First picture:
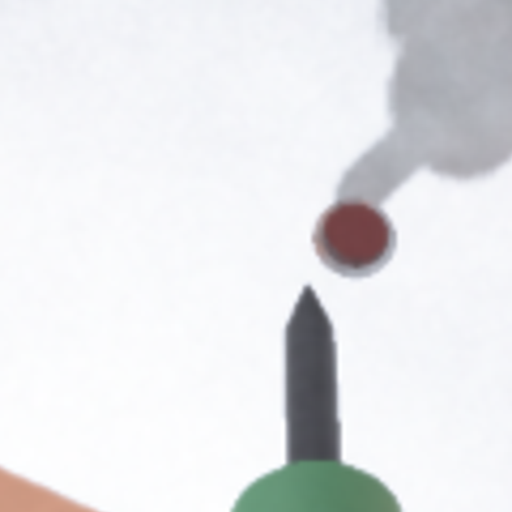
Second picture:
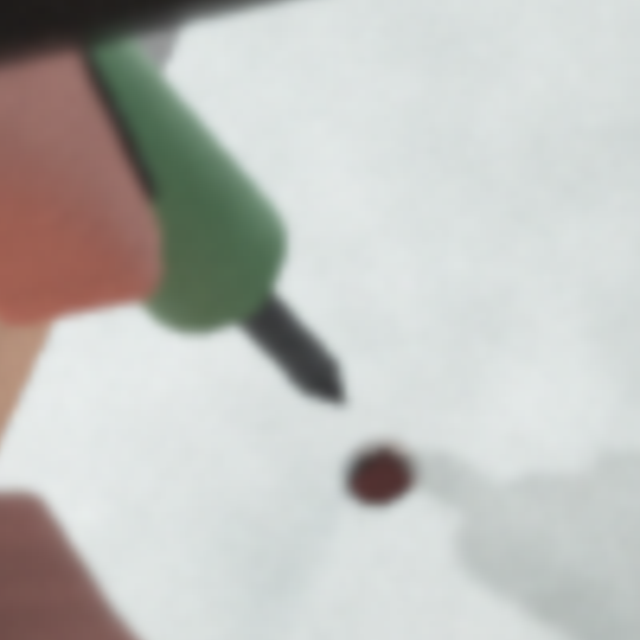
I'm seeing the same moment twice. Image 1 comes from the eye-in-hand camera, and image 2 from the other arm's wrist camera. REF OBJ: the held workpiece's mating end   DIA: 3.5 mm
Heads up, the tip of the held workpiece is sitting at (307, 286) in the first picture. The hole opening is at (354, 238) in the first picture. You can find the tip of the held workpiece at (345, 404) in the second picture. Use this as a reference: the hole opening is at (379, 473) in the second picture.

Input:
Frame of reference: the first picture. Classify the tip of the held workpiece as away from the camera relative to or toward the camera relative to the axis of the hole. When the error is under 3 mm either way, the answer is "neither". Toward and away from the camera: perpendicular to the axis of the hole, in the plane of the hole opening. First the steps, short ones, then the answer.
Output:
The first picture: leading end at (307, 286), hole at (354, 238)
The second picture: leading end at (345, 404), hole at (379, 473)
Let g be the gap along the axis, d the offset away from the first picture's camera, and s the offset to the right in the first picture
s ≈ -2.1 mm
In the first picture it looks 4.0 mm out along the axis: 0.35 g + 0.94 d + 0.02 s = 4.0
In the second picture it looks 5.1 mm out along the axis: 0.55 g + 0.27 d - 0.79 s = 5.1
Solving: g = 5.1 mm, d = 2.4 mm
Answer: neither

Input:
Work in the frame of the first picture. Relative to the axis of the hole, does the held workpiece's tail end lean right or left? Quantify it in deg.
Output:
Right, 12°

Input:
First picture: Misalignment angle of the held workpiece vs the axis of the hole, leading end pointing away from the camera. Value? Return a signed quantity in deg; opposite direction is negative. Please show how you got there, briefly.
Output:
Leading end at (307, 286)
10 mm back along its center line: (311, 379)
If it were straight, that would be at (288, 341)
The difference has a component of 31.4 px away from the camera
At about 14.35 px/mm, that's 31.4 / 14.35 = 2.2 mm
Its tail end leans asin(2.2 / 10) = 13° that way, so its leading end points toward the camera
Answer: -13

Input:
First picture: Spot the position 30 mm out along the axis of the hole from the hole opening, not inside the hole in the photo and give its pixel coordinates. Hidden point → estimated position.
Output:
(300, 416)

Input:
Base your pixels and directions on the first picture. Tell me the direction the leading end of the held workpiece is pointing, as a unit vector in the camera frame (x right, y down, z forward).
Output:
[0.00, -0.53, 0.85]

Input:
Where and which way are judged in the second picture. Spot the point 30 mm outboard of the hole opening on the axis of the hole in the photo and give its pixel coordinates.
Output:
(333, 205)

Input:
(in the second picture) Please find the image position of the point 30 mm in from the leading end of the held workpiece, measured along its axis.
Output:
(169, 214)

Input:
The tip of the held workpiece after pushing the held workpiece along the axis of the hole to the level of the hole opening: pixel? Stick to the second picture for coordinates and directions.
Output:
(352, 446)

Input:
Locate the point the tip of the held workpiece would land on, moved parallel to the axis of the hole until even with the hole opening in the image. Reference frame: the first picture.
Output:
(316, 259)

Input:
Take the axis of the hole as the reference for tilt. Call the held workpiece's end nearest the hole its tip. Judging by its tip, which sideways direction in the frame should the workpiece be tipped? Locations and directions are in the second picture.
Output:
Left

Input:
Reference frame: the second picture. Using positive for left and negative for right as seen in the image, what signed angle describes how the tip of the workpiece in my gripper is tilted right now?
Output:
-16°
